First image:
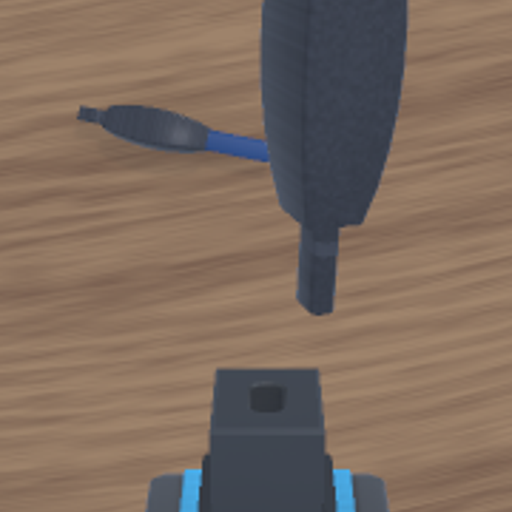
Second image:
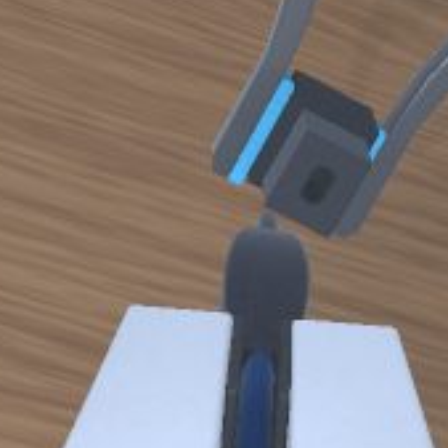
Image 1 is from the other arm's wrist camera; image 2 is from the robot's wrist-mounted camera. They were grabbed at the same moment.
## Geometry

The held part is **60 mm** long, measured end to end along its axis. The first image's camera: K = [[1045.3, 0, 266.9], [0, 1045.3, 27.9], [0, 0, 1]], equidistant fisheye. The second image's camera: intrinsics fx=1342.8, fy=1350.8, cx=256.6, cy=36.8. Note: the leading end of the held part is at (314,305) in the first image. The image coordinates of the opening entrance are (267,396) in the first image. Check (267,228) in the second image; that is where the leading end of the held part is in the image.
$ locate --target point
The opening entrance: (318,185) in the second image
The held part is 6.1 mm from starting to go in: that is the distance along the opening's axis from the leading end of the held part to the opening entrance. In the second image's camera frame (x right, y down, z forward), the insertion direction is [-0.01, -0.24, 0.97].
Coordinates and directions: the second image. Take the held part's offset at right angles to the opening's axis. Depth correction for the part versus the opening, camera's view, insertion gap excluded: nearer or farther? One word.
nearer

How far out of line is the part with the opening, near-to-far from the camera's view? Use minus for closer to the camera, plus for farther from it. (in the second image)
+3 mm

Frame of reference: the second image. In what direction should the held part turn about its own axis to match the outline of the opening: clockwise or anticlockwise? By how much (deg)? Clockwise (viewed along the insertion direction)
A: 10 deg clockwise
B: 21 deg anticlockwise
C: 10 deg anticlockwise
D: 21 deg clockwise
D

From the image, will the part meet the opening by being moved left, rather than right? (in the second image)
No

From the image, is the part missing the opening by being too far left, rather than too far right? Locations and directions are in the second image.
Yes

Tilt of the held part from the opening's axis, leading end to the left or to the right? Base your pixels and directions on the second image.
right

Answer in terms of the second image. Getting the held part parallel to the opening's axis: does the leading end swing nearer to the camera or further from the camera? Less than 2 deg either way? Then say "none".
none

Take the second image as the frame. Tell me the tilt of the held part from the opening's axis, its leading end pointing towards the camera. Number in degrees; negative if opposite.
-1
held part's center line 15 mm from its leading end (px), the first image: (324,147)
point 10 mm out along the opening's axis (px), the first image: (267,294)
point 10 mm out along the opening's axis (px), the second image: (322,214)
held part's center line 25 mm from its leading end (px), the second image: (261,312)
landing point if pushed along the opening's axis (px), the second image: (266,210)
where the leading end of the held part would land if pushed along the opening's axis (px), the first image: (313,364)

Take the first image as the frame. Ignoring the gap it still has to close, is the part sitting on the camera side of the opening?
No

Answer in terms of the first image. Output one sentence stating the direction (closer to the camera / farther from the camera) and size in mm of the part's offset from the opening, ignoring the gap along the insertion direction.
The part is 6 mm farther from the camera.
